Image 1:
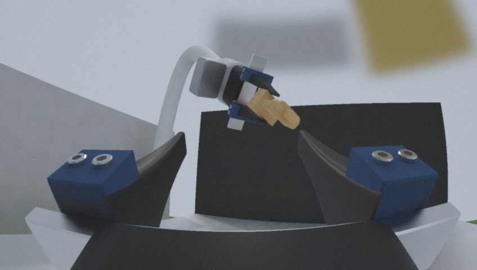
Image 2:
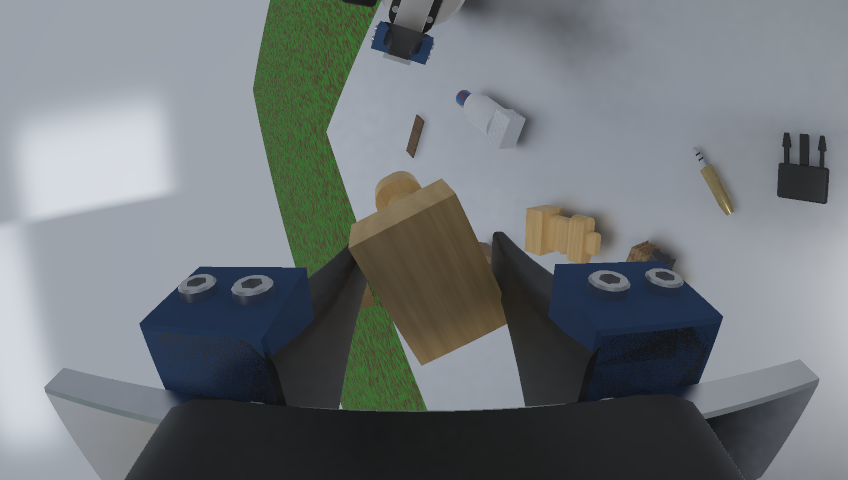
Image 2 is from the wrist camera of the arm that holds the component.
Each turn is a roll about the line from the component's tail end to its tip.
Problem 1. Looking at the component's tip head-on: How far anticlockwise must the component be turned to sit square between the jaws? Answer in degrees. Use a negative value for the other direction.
25

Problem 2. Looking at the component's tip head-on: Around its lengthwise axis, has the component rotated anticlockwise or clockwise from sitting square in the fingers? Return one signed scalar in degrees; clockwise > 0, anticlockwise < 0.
25

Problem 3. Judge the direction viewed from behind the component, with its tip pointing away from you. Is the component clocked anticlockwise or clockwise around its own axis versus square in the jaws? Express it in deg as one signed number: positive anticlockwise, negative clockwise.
25
